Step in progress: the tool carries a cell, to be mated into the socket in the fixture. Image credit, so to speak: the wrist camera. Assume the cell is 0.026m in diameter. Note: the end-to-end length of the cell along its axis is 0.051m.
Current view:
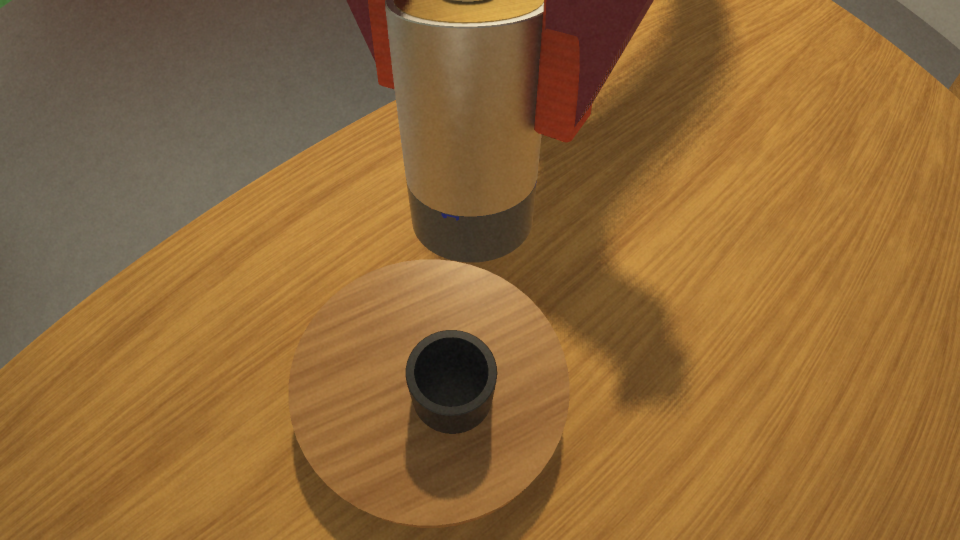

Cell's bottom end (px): [472, 217]
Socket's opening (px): [451, 371]
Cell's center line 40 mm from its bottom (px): [469, 48]
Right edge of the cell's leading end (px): [532, 216]
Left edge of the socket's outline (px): [414, 370]
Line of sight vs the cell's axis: 44.6 deg
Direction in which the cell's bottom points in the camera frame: [0.00, 0.63, 0.78]
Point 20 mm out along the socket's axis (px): [450, 350]
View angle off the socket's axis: 19.9 deg
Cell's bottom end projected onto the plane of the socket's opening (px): [466, 362]
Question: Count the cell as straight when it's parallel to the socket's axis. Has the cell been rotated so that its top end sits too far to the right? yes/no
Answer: no
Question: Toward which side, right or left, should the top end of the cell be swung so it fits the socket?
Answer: right
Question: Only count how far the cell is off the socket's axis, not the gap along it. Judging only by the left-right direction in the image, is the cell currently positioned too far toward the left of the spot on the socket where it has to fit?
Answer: No
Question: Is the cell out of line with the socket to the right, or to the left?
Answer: right
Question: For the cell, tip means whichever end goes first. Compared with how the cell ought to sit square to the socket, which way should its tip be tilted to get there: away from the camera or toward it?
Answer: Away from the camera
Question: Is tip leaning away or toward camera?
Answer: toward
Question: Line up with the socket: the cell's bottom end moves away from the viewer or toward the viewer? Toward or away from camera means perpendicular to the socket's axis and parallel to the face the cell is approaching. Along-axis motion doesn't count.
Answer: Toward
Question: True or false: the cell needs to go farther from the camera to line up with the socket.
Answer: False
